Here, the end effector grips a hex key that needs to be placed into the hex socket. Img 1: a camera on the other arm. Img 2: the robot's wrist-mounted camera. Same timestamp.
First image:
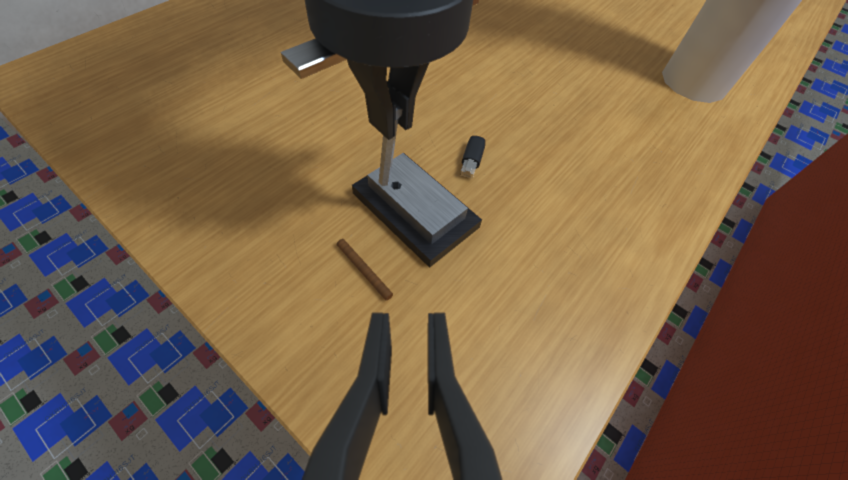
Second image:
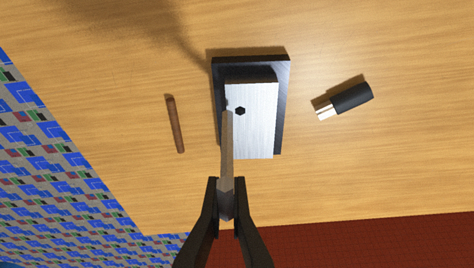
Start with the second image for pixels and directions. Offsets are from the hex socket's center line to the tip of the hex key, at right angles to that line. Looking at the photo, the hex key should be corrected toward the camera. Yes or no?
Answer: No
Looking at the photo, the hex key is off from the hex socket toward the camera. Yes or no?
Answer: Yes
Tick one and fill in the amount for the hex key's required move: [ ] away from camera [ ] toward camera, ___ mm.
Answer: Away from camera, 3.2 mm
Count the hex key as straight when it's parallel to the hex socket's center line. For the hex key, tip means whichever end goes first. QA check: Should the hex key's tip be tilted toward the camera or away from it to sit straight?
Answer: The tip should be tilted 7° away from the camera.
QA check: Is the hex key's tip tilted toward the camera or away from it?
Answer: The tip is tilted 7° toward the camera.
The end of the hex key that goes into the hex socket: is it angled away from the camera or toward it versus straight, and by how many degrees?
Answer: Toward the camera, 7°
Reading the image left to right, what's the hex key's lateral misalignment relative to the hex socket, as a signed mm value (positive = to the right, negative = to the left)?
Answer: -9.6 mm
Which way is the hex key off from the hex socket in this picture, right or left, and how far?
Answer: Left, 9.6 mm
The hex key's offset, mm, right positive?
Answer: -9.6 mm
